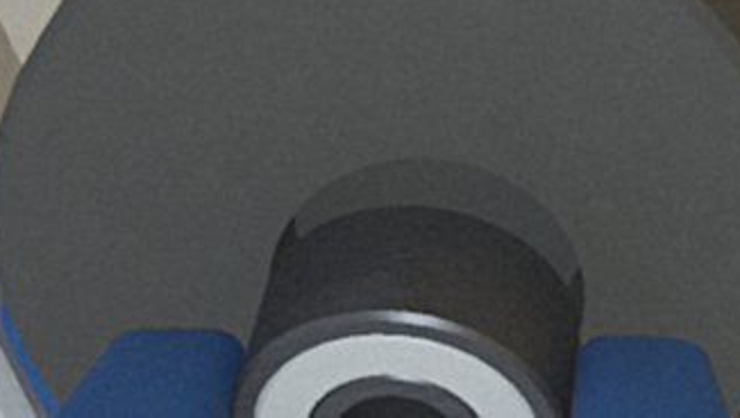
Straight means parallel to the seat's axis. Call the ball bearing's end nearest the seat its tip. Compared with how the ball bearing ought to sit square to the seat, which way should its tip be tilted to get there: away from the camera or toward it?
Away from the camera
